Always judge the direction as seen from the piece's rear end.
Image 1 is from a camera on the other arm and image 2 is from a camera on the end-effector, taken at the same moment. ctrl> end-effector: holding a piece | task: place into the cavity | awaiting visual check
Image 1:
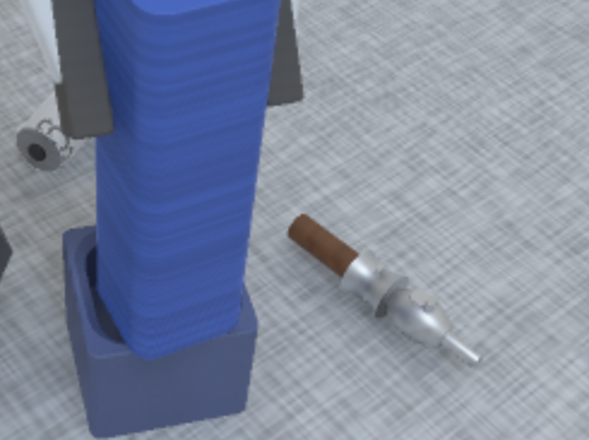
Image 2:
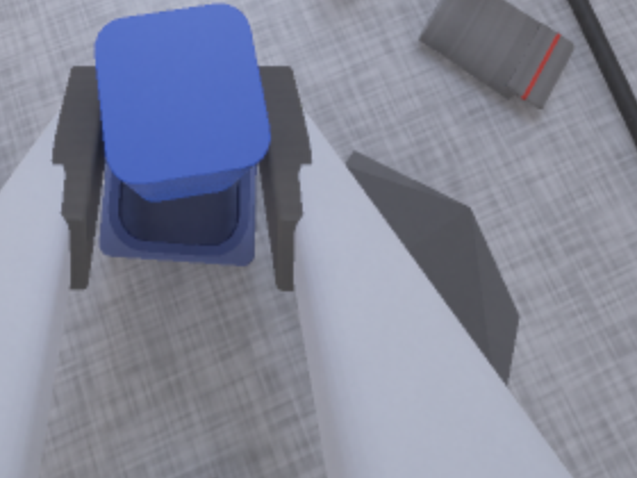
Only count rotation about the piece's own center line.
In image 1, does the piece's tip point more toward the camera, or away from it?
away
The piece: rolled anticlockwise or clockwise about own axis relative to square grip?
anticlockwise
